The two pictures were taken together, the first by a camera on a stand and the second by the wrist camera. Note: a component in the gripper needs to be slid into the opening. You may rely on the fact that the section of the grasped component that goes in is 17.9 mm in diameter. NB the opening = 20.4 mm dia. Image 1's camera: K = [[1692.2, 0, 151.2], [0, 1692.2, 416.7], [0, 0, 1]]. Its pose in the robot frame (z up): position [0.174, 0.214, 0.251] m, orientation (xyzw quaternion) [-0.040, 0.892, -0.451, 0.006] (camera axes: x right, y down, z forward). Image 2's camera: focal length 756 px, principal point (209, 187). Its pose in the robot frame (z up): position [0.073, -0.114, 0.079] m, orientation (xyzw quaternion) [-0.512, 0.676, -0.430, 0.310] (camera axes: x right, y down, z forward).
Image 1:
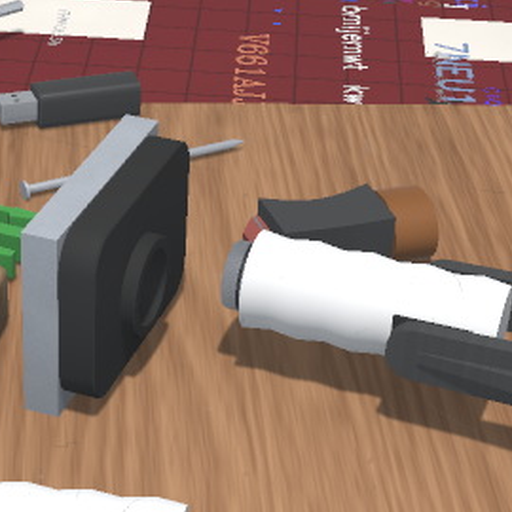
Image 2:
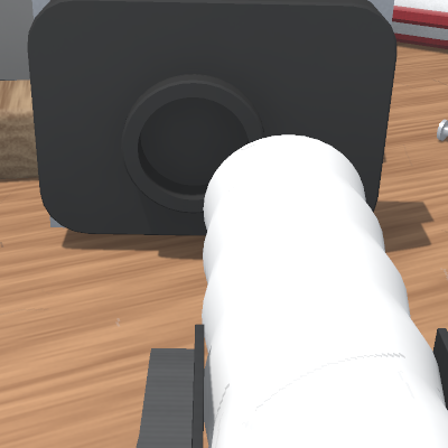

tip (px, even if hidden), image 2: (281, 192)
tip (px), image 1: (231, 273)
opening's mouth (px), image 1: (153, 287)
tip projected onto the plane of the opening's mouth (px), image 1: (173, 260)
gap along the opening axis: 15.9 mm
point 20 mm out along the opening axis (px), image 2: (190, 199)
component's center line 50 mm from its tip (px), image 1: (421, 315)
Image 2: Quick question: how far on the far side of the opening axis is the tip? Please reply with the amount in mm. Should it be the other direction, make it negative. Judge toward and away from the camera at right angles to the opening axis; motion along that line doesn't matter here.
+1.8
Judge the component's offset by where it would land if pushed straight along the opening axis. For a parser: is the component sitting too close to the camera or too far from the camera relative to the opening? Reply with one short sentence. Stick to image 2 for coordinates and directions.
It is too far from the camera.
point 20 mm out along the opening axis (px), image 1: (228, 304)
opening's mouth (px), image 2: (193, 150)
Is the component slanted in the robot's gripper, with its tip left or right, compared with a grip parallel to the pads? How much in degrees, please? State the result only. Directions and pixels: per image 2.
0°
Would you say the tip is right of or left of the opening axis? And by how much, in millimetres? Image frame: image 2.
right, 14.6 mm
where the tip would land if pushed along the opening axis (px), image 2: (273, 153)
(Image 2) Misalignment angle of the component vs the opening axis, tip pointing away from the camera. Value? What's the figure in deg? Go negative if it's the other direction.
0
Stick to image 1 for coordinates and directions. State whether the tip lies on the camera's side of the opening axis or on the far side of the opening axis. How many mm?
far side, 12.5 mm
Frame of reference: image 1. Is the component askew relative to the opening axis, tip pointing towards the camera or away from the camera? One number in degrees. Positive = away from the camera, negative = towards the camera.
0
